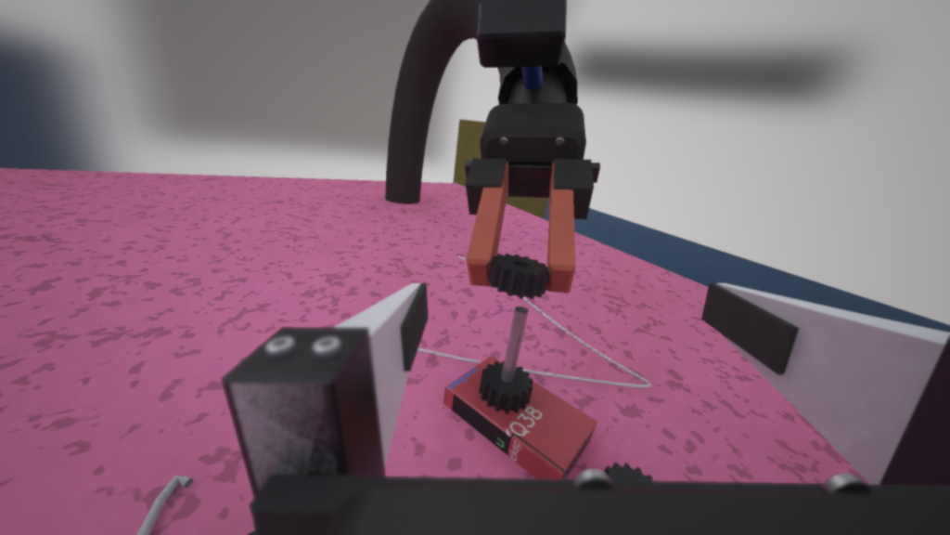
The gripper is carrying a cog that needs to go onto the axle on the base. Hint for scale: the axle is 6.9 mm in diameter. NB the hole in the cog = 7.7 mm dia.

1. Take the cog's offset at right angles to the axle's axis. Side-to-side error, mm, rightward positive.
-4.9 mm
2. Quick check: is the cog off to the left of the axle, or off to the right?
It's off to the left.
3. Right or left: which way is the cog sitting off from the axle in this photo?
left
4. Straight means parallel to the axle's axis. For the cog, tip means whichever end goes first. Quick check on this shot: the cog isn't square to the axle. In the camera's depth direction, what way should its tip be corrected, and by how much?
Away from the camera, 3°
